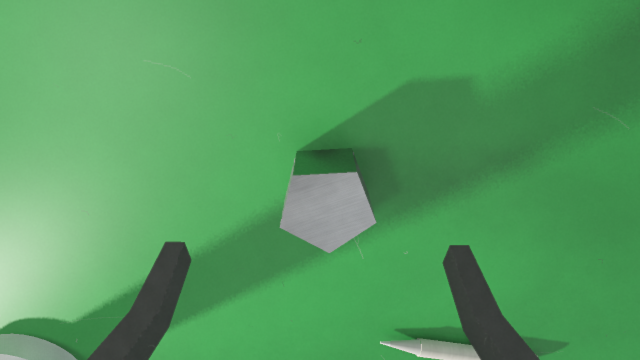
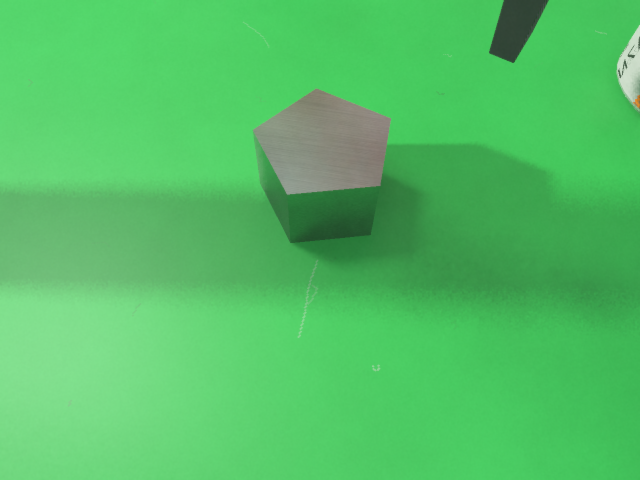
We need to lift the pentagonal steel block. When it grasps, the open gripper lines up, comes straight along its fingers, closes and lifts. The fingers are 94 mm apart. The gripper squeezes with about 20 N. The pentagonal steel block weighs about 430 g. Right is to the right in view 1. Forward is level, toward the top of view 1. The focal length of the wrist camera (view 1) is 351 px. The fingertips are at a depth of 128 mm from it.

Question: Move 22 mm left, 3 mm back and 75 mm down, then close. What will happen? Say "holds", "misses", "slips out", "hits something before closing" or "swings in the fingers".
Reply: hits something before closing

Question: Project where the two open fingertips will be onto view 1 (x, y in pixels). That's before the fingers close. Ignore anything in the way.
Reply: (194, 170) and (362, 172)

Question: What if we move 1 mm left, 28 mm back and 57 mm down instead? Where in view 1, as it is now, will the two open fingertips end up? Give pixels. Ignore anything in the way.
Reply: (229, 226) and (401, 229)

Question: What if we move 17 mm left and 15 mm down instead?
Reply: (158, 228) and (391, 231)

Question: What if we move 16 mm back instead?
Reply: (195, 284) and (439, 287)

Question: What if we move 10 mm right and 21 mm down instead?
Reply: (229, 219) and (453, 222)

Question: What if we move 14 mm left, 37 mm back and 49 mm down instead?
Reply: (205, 249) and (379, 251)

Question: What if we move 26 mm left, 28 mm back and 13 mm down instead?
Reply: (148, 284) and (366, 287)

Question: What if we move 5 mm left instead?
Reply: (174, 251) and (431, 254)

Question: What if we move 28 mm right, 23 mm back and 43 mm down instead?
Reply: (280, 235) and (466, 237)
